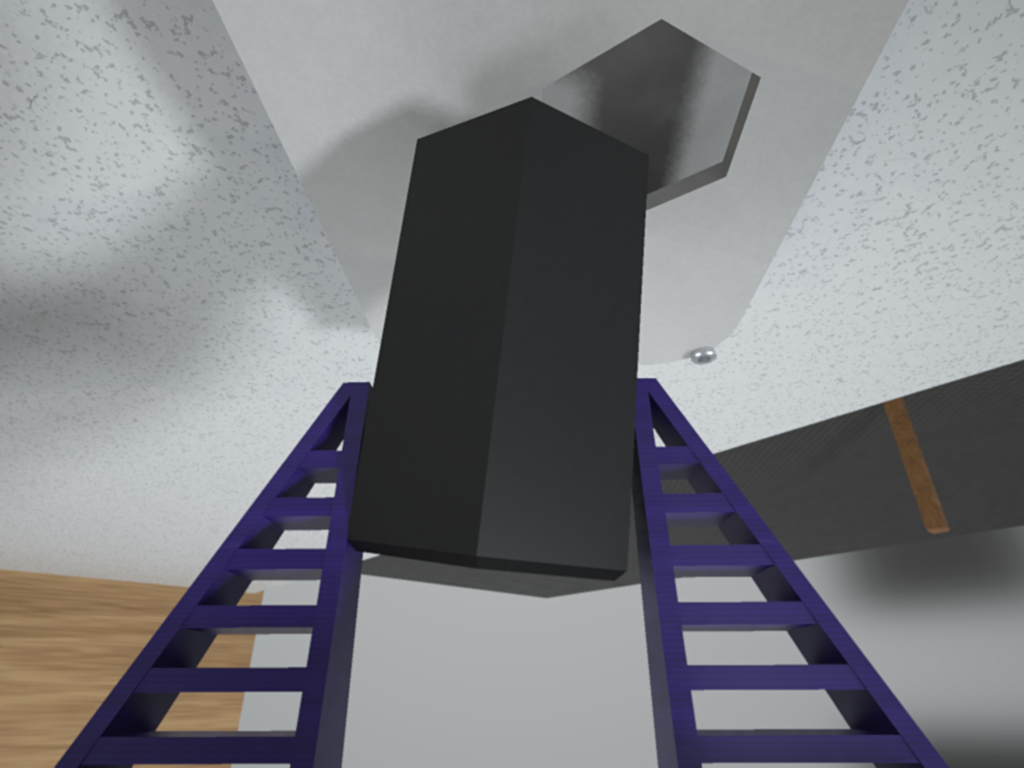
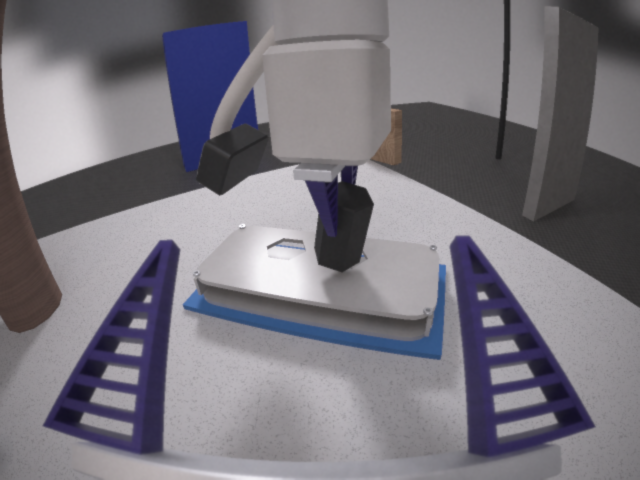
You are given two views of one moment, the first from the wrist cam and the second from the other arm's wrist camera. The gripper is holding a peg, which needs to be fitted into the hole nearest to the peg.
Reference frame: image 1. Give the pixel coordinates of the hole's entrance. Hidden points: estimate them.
[641, 136]
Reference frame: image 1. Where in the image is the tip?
[532, 180]
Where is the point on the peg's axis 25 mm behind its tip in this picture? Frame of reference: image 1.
[514, 338]
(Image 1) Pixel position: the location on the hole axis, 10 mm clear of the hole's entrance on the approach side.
[648, 181]
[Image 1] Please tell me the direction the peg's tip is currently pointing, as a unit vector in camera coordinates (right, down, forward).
[0.11, -0.96, 0.27]
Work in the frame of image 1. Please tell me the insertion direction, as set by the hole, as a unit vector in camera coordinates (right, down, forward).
[0.00, -0.88, 0.47]
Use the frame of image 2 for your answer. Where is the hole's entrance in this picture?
[345, 256]
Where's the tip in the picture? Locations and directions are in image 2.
[336, 256]
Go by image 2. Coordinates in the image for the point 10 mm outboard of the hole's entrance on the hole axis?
[345, 245]
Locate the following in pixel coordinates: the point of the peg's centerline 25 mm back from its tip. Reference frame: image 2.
[341, 230]
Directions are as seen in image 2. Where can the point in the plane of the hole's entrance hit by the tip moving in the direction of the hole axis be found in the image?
[337, 268]
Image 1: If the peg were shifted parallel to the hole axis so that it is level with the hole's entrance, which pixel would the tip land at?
[531, 129]
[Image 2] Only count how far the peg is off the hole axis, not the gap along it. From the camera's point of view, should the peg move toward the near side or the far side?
Toward the far side.
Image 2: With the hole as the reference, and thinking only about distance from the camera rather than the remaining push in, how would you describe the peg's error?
Closer to the camera than the target
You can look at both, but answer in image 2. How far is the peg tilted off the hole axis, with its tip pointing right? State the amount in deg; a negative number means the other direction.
-9.6
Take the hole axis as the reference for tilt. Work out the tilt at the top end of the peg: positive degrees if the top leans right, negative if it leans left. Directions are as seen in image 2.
+9.6°
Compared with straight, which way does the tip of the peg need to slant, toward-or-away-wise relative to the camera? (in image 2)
Toward the camera
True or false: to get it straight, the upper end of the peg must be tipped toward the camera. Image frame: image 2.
False
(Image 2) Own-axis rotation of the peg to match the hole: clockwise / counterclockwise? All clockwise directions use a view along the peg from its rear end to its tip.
Counterclockwise
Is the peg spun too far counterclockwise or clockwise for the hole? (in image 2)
Clockwise
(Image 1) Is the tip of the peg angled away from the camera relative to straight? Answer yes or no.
no
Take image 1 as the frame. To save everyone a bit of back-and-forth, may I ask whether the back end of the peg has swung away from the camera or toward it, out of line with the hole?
Away
